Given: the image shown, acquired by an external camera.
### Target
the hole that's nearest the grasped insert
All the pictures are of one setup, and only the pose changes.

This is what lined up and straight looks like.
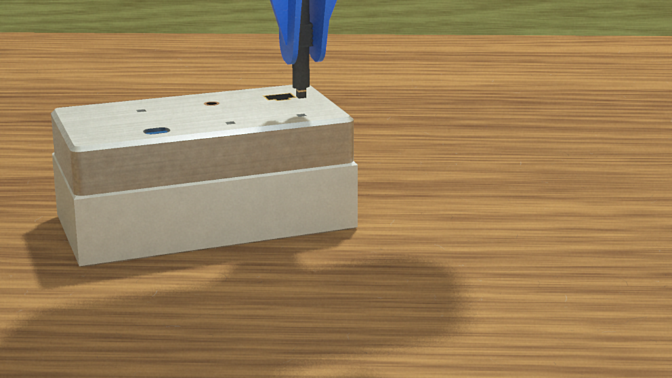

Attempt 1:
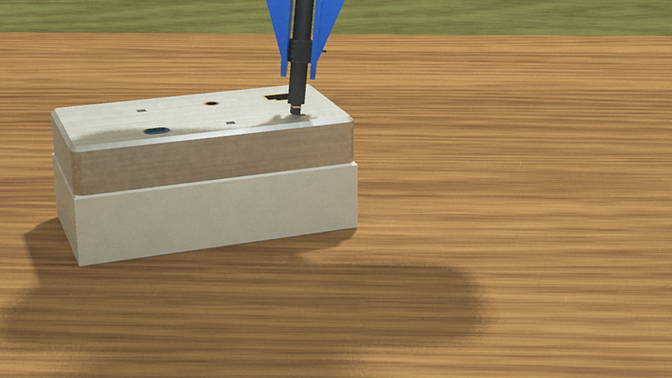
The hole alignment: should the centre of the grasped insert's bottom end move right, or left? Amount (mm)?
Right, 3 mm
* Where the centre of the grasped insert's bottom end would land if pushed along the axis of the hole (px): (295,114)

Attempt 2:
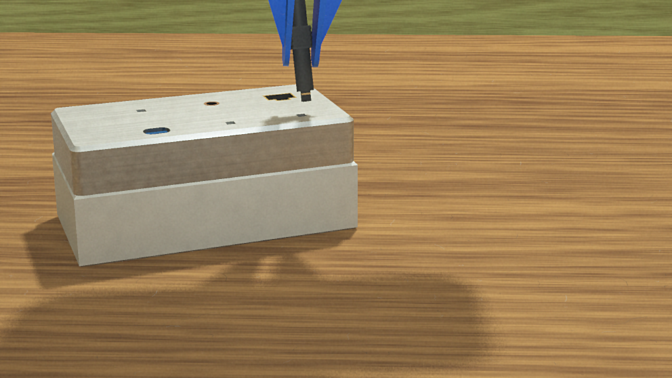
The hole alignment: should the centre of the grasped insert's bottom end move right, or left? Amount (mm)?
Left, 2 mm
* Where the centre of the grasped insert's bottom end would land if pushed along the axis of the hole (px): (306,114)

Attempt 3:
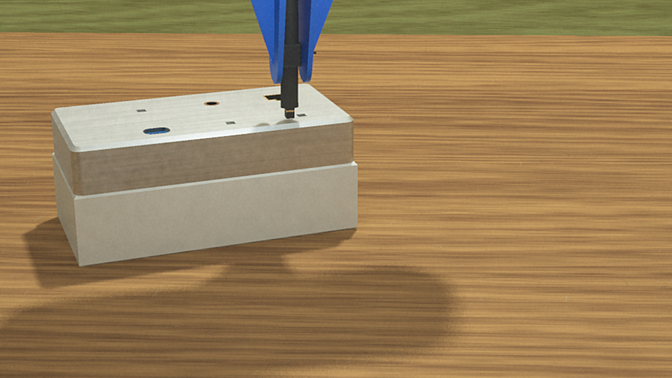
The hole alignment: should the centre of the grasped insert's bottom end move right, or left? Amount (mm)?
Right, 5 mm
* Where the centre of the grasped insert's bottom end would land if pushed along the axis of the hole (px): (289,120)

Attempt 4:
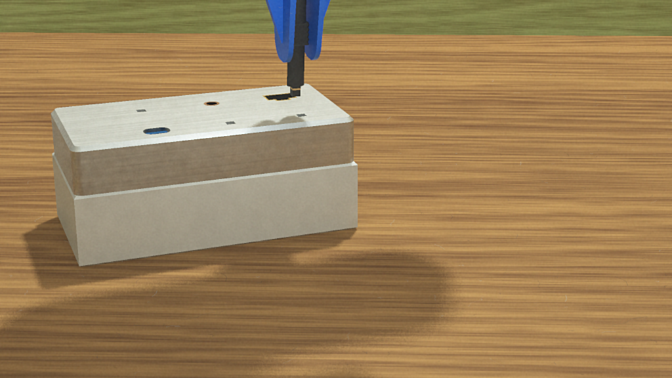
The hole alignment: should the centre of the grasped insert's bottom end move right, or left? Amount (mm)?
Right, 3 mm
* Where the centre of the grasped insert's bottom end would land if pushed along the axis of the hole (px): (295,114)

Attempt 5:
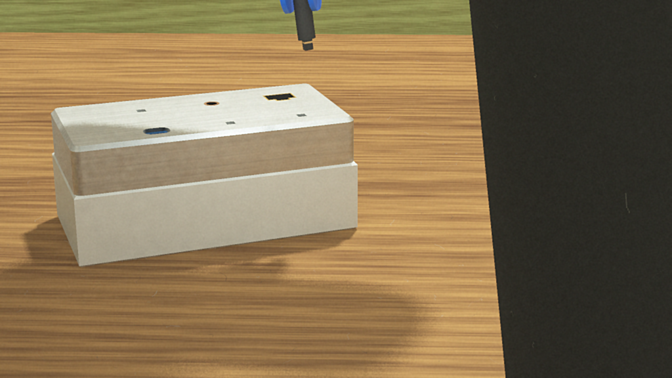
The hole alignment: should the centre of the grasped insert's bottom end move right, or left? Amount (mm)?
Left, 3 mm
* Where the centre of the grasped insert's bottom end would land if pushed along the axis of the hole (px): (308,118)

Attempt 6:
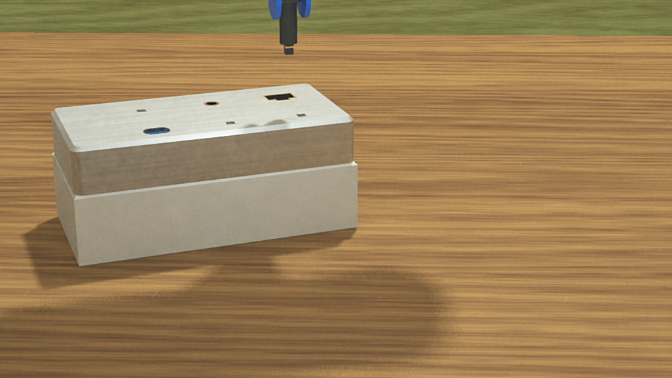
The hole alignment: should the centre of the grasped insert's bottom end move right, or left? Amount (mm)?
Right, 5 mm
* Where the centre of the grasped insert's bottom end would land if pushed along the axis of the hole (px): (289,113)

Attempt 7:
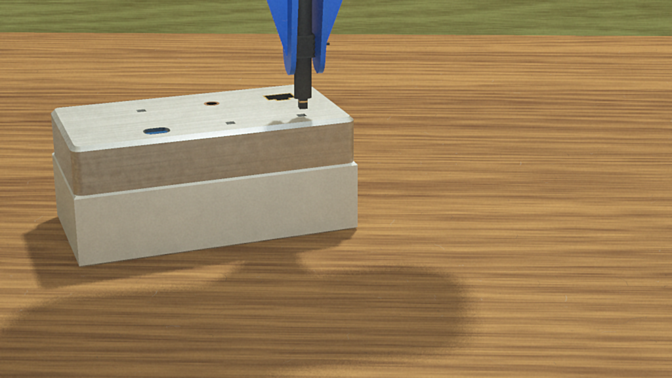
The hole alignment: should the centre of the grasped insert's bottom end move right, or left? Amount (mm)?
Left, 1 mm
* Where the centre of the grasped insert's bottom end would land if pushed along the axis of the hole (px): (303,117)
